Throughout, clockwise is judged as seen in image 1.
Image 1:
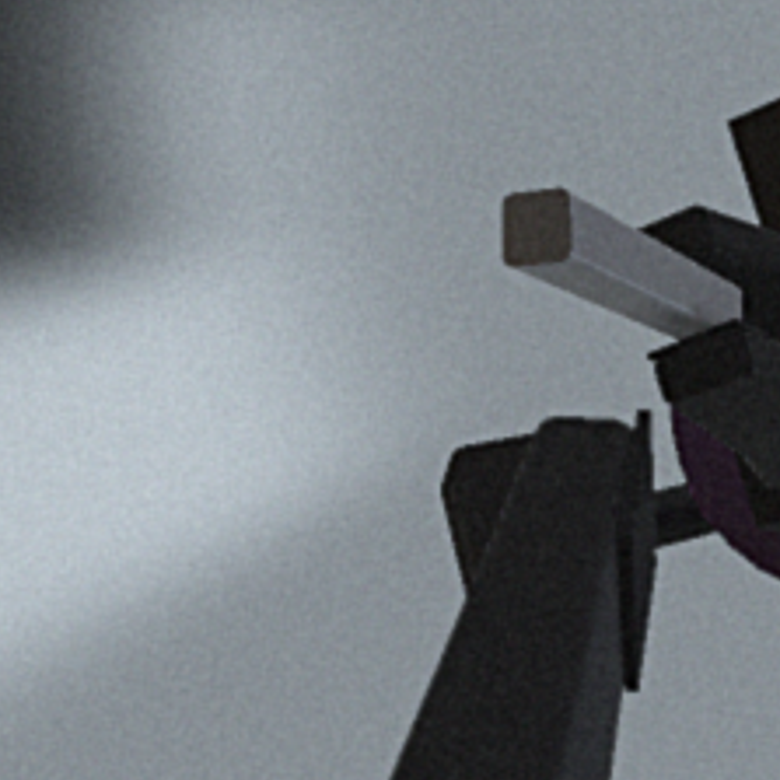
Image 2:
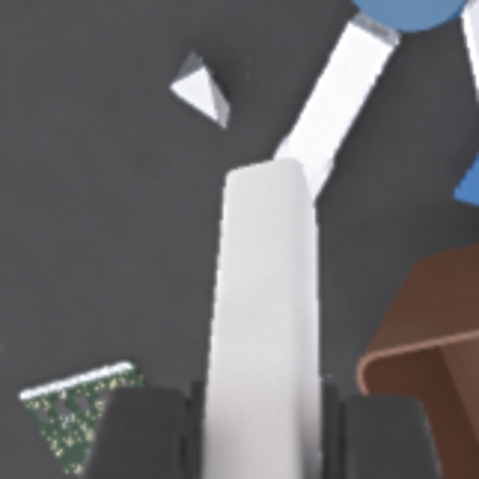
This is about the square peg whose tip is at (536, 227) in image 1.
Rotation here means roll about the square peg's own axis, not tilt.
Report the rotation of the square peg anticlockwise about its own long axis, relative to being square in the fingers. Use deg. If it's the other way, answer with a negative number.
-16
